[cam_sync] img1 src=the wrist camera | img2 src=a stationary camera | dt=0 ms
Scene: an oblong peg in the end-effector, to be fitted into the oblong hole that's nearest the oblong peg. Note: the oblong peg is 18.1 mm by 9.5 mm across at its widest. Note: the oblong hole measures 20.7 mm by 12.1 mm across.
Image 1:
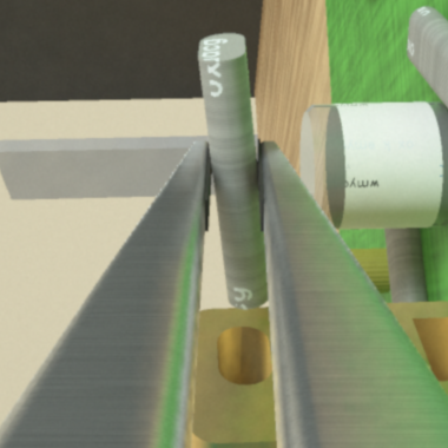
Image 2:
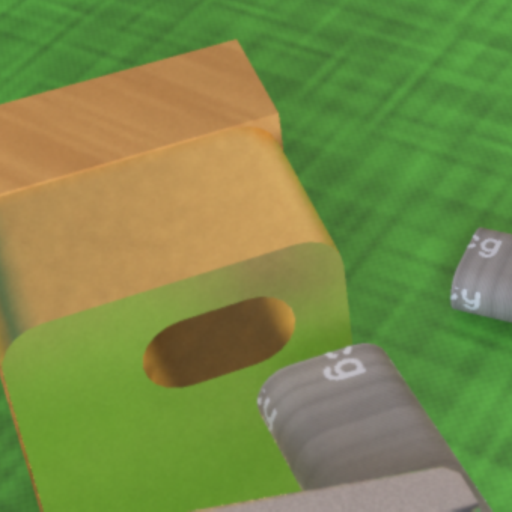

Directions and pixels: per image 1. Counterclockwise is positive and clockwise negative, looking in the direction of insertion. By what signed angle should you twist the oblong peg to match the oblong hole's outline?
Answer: +3°
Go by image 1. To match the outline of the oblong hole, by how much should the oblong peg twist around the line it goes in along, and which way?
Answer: Anticlockwise, 3°.
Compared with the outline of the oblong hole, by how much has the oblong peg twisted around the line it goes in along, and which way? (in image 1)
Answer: Clockwise, 3°.
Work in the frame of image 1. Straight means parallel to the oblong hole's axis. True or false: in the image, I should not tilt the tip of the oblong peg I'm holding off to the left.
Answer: False
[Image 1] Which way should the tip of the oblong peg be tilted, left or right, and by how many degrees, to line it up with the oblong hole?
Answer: Left, 6 degrees
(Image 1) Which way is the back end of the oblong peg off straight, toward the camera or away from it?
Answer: Away from the camera, by 2°.
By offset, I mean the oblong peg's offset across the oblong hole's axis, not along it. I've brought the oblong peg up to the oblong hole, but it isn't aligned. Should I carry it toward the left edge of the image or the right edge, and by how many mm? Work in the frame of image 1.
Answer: The left edge, 0.8 mm
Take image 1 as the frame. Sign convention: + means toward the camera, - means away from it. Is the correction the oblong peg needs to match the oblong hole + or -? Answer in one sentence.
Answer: The correction is +.
